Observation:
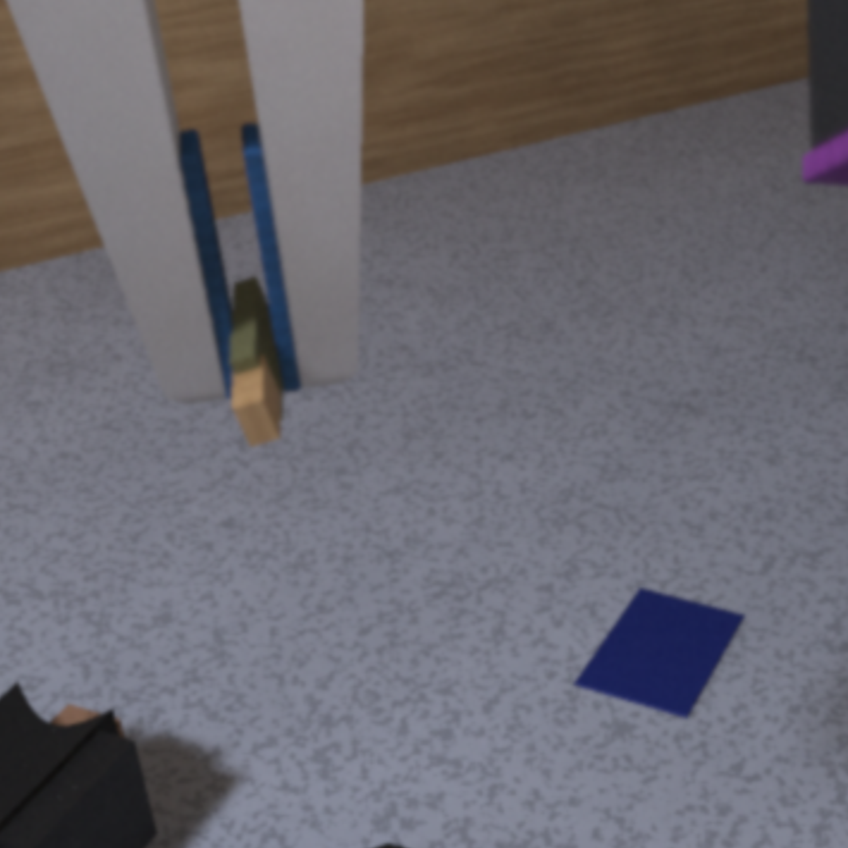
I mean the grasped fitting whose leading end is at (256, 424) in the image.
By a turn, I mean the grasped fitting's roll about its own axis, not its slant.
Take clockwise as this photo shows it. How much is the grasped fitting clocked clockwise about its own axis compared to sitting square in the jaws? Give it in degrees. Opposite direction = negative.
-12

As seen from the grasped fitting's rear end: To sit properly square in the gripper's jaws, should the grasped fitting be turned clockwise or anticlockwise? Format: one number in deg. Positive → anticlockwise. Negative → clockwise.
+12

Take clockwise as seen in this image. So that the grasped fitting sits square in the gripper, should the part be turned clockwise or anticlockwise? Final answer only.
Clockwise
